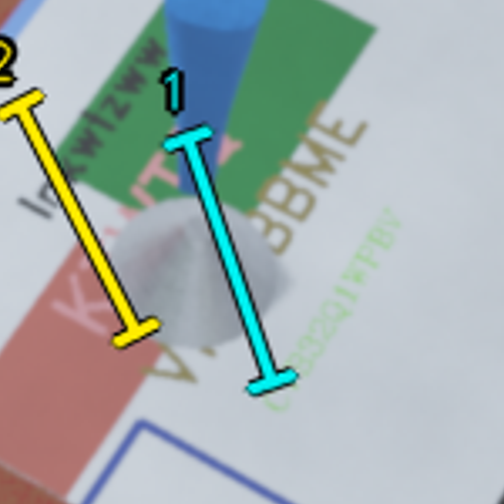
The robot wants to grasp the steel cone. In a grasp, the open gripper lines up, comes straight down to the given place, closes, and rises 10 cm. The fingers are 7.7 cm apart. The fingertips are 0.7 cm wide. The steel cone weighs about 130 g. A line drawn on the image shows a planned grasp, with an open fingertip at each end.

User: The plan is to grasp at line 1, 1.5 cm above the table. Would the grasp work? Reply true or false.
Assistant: false
